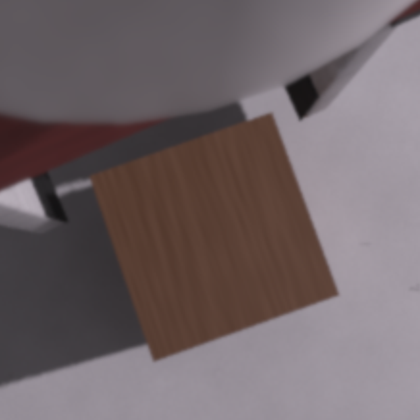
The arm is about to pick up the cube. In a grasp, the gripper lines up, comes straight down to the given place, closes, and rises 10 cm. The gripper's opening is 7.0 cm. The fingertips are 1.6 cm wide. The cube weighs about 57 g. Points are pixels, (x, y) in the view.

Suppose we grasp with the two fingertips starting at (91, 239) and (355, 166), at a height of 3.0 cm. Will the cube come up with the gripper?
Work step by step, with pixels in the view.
Way in: clear.
The fingers overlap it by 1.5 cm from their tips.
Width at the pads: 4.4 cm
Once gripped, the pads press on it head-on.
Weight: about 57 g
Center of mass: (210, 238), 0.8 cm horizontally from the middle of where it's gripped
The pads can hold that.
Answer: Yes.
